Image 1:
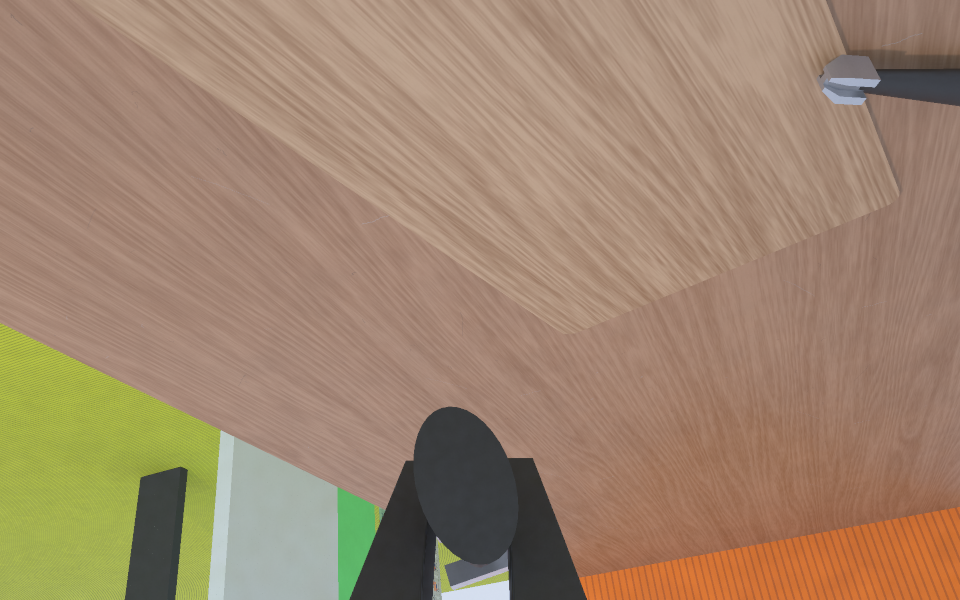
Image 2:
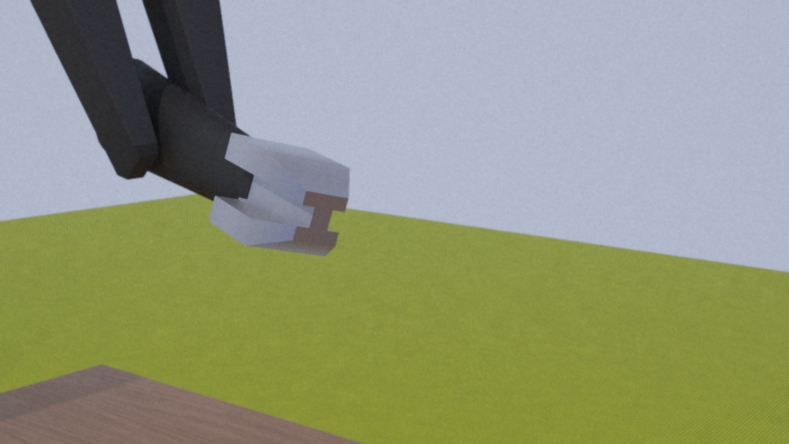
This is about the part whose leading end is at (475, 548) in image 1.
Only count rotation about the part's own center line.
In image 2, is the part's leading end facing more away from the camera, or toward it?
toward
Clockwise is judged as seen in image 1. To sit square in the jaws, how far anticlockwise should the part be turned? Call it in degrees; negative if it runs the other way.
-17
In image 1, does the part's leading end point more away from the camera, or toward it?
away
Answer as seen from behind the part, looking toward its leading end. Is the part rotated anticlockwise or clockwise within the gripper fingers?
anticlockwise
